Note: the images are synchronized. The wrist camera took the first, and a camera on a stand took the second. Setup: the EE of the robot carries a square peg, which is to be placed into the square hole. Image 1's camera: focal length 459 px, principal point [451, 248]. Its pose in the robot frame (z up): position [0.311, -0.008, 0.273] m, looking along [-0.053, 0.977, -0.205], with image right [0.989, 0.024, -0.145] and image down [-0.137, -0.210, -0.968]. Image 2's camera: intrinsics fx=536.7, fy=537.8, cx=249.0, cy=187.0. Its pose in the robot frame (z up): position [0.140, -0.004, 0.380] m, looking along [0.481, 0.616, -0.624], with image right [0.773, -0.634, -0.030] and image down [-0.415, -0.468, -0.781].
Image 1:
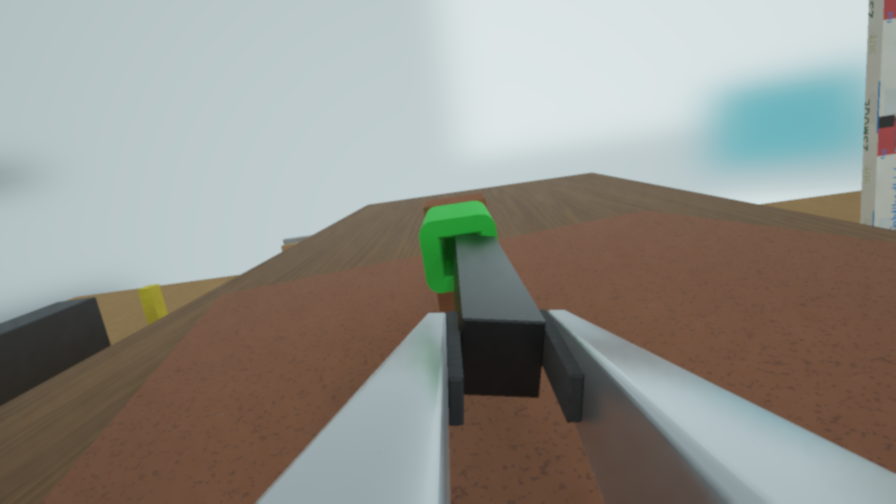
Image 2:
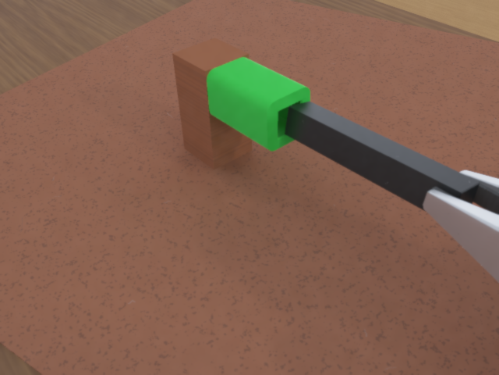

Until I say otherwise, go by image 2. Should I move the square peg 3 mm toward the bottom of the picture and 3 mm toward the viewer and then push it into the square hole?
No. Turn the square peg 11° anticlockwise, as seen from its rear end. Then make that move, and slide it straight in.
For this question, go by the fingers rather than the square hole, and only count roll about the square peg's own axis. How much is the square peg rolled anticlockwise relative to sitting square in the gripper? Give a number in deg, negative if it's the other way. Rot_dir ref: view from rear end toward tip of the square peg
-4
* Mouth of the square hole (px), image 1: [462, 255]
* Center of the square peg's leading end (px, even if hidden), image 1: [473, 254]
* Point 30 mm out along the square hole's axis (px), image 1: [464, 275]
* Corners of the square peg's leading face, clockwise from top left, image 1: [456, 235], [493, 236], [491, 273], [454, 271]
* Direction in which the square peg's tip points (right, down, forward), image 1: [-0.01, -0.19, 0.98]
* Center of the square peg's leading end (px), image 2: [296, 117]
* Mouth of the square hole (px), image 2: [290, 120]
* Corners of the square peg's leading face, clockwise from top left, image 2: [288, 106], [308, 101], [304, 127], [284, 133]
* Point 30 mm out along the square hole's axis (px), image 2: [332, 143]
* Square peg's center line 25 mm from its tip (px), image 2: [332, 135]
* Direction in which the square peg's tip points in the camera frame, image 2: [-0.66, -0.44, 0.61]
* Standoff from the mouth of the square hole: 0 mm
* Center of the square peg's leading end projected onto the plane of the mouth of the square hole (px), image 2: [296, 117]
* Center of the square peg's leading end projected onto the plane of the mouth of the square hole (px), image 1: [473, 254]
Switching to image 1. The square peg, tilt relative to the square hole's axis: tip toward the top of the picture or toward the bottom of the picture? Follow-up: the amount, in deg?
1° down
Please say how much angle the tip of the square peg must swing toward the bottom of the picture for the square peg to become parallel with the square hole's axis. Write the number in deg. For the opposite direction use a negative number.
-1
